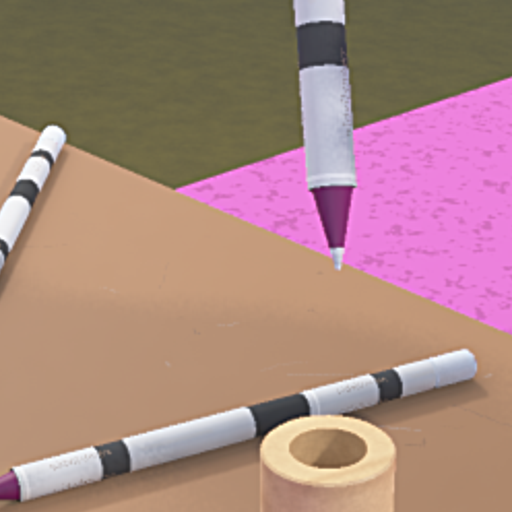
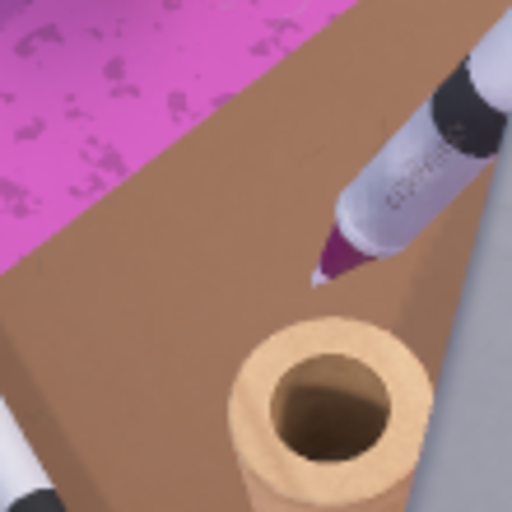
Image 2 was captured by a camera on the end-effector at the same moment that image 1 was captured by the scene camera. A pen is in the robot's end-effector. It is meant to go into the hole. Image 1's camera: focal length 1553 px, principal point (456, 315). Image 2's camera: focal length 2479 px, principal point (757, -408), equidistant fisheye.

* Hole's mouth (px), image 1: (328, 448)
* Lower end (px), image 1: (338, 269)
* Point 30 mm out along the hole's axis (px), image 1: (333, 269)
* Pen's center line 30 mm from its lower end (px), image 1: (323, 65)
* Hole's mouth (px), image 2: (330, 408)
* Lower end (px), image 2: (314, 282)
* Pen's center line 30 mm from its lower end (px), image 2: (474, 114)
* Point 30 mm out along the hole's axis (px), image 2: (301, 273)
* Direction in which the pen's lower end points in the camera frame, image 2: [-0.55, 0.64, 0.54]
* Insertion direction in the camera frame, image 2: [-0.06, 0.68, 0.73]
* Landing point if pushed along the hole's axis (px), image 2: (341, 415)
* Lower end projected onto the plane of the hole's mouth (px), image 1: (333, 444)

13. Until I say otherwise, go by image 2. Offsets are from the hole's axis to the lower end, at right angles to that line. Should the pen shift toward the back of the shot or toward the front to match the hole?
Toward the back

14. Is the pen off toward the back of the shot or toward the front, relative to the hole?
Toward the front

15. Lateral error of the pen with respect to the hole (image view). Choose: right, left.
Right

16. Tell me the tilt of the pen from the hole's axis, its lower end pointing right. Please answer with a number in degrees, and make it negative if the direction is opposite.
-30

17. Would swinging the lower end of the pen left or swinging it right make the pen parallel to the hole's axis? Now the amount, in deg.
Right, 30°

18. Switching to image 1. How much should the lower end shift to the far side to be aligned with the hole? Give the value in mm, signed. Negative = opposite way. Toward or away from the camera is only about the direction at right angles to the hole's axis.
-1.2

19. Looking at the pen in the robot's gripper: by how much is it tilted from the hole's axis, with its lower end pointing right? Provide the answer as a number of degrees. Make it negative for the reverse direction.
6

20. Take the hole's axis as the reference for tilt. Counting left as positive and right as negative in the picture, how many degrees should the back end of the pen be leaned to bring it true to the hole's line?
-6°

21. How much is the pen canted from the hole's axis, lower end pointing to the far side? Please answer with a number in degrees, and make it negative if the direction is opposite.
-30

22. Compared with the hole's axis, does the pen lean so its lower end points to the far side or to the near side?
Near side
